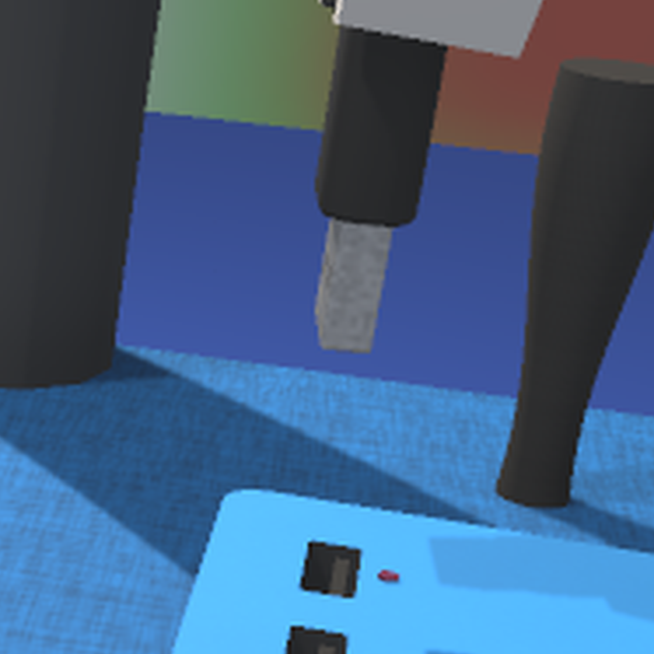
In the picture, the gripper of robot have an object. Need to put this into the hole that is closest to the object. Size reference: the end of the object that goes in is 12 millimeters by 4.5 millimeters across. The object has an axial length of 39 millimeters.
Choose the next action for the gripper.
Turn the object 7 degrees clockwise, as seen from its top. Shift the object 2.8 mm to the right and 1.4 mm toward the viewer. Then slide it straight in.
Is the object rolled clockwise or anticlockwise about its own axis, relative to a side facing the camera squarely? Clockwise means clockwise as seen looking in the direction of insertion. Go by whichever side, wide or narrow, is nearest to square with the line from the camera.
Anticlockwise
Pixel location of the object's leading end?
[341, 332]
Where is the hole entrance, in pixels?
[331, 568]
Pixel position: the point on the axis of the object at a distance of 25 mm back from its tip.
[388, 62]
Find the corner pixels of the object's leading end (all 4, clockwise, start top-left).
[314, 311], [361, 316], [370, 355], [320, 349]
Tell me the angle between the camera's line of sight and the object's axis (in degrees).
73 degrees
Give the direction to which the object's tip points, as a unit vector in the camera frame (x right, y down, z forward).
[-0.06, 0.91, 0.42]
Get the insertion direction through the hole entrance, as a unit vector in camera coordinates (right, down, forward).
[-0.06, 0.91, 0.42]
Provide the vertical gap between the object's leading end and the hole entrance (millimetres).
23.1 mm
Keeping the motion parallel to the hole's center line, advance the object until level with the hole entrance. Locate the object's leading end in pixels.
[302, 558]
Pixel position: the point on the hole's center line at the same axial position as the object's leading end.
[372, 341]
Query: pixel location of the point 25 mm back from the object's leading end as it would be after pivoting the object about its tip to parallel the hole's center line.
[388, 62]
